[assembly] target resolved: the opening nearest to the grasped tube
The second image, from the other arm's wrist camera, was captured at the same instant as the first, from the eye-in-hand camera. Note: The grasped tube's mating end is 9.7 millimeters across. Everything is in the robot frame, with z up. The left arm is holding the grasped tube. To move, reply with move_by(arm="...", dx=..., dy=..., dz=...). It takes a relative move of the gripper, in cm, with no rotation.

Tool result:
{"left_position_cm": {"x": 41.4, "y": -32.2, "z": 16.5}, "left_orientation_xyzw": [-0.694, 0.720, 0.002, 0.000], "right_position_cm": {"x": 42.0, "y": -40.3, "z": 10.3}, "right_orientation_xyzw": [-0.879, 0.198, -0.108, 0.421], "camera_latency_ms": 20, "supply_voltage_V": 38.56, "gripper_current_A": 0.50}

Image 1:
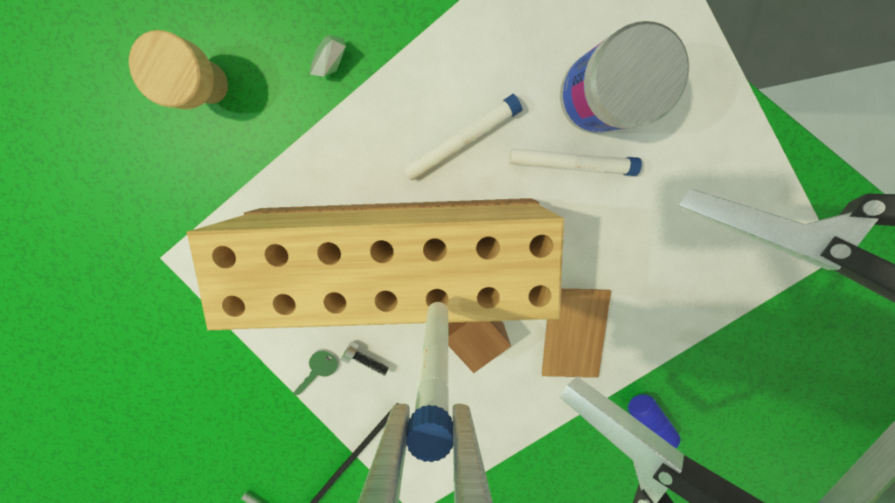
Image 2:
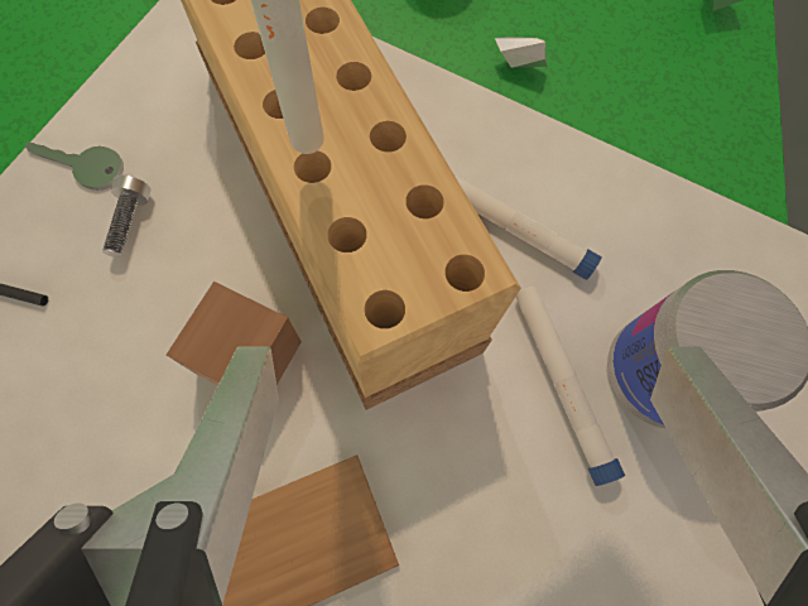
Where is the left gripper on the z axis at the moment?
16.5

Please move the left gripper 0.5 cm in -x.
move_by(arm="left", dx=-0.5, dy=0.0, dz=0.0)
